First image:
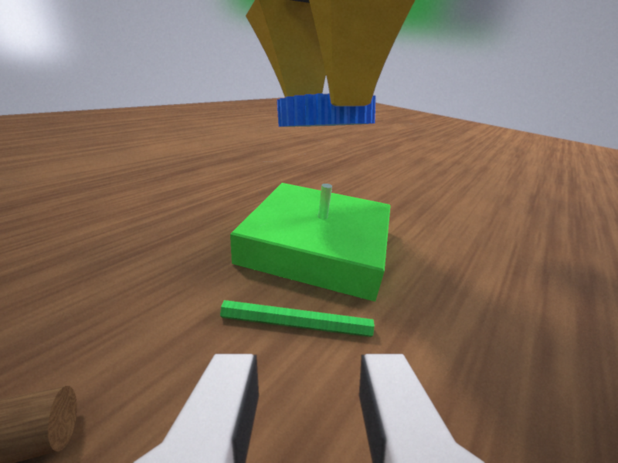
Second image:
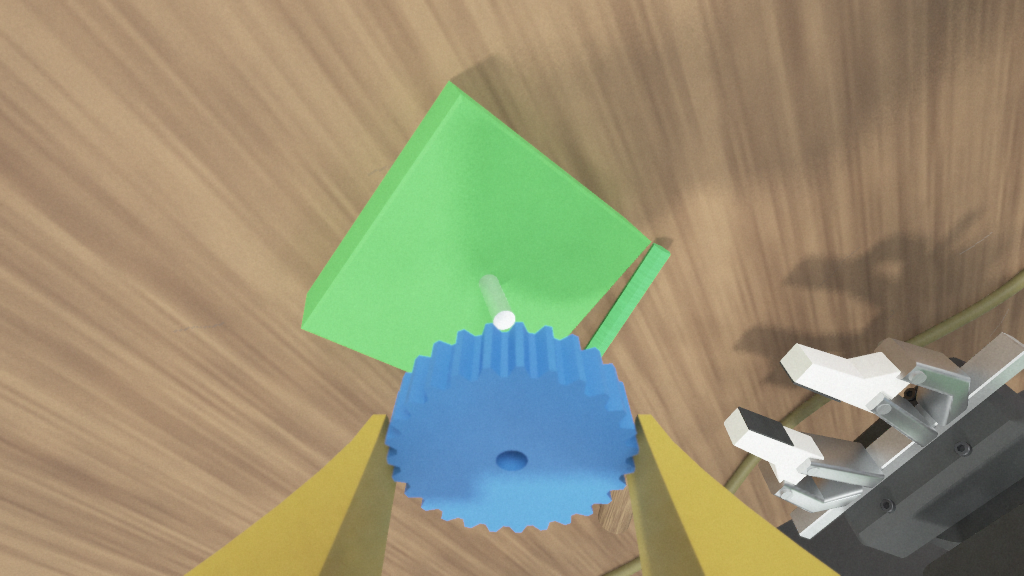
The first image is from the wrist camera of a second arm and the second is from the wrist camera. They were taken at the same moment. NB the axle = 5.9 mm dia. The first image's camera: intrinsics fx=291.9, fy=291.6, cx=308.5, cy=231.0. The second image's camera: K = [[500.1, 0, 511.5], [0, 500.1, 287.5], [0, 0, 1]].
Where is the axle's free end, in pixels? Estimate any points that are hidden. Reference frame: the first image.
(327, 185)
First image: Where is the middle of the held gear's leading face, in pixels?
(326, 125)
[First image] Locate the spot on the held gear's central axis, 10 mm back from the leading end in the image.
(325, 103)
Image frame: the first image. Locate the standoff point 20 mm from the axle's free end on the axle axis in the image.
(331, 149)
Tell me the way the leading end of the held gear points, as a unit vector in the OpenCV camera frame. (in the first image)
[0.03, 0.94, 0.33]
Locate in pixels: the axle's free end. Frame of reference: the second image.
(504, 320)
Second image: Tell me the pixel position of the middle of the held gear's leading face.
(511, 412)
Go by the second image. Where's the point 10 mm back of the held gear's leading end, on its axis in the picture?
(511, 451)
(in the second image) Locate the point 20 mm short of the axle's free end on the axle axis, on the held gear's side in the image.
(525, 369)
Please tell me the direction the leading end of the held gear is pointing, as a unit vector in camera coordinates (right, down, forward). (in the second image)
[0.00, -0.55, 0.84]
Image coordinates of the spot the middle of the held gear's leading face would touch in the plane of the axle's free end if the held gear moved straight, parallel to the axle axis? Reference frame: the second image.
(482, 329)
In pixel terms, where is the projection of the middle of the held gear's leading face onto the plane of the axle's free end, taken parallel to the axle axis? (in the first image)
(319, 181)
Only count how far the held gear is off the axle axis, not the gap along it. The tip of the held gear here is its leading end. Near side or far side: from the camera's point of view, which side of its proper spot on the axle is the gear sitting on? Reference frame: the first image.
Far side
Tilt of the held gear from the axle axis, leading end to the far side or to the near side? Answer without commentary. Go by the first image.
near side
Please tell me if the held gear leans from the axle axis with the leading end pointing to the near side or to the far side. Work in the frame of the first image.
near side
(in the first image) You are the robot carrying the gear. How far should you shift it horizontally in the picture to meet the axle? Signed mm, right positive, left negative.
+4.5 mm
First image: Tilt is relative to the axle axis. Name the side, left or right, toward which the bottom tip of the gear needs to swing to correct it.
left
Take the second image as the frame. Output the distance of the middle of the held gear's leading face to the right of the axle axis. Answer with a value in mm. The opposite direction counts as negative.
-6.2
